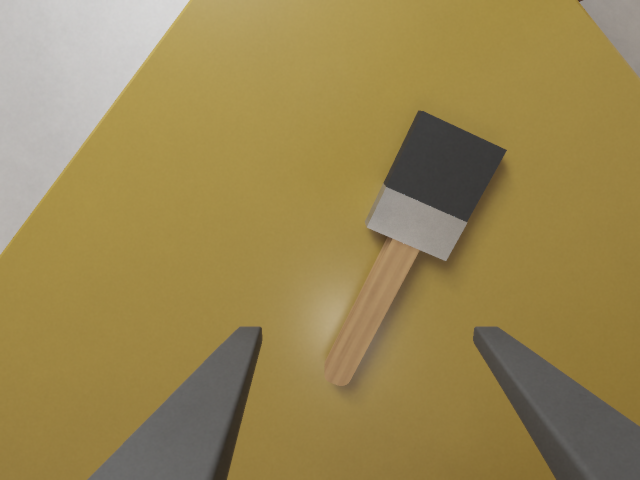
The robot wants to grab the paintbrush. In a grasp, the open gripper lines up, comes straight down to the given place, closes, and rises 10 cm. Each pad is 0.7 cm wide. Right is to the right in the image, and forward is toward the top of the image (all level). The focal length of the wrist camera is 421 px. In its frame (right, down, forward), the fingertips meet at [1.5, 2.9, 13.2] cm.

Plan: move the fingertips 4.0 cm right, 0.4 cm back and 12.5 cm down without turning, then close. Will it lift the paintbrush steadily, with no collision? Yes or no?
Yes

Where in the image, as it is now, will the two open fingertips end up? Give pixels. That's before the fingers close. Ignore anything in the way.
[358, 233] and [469, 232]

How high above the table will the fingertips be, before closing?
0.8 cm

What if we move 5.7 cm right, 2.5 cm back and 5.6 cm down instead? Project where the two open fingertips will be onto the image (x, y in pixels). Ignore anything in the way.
[406, 319] and [552, 319]

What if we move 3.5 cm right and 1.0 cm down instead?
[370, 318] and [568, 318]

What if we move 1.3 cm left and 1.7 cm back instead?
[225, 381] and [427, 381]

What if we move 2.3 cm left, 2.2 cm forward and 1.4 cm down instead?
[194, 253] and [394, 252]
